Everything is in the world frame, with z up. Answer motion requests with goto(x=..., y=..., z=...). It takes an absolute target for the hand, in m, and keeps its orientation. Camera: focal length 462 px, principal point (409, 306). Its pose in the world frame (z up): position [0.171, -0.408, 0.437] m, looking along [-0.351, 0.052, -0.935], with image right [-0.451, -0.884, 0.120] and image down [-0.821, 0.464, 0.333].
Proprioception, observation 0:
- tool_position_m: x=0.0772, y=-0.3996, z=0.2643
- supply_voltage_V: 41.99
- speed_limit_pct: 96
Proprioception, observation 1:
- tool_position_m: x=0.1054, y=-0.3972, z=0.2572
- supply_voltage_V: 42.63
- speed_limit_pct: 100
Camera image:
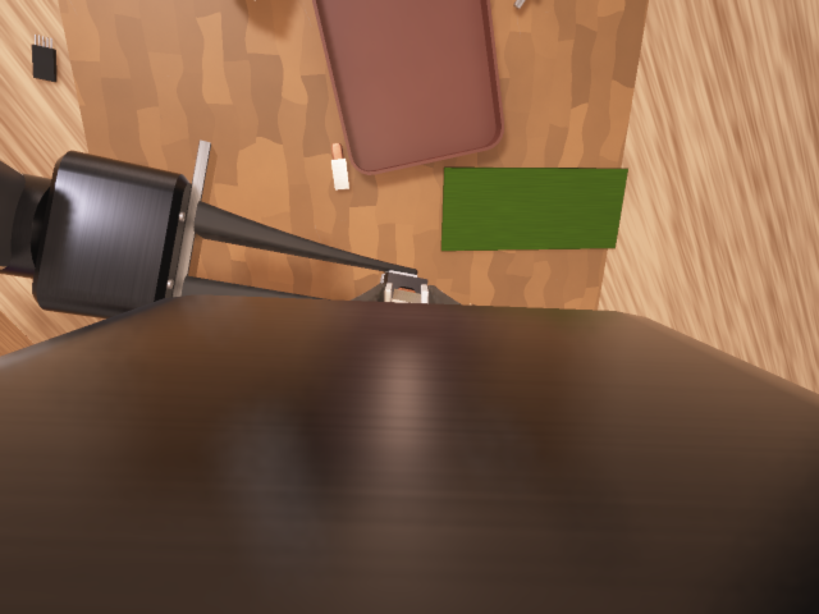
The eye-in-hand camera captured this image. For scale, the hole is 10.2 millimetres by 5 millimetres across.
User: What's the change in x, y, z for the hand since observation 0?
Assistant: x=0.0282, y=0.0024, z=-0.0071
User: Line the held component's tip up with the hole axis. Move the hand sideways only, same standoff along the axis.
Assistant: goto(x=0.1006, y=-0.4078, z=0.2555)
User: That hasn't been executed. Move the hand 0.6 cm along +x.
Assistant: goto(x=0.1114, y=-0.3972, z=0.2572)
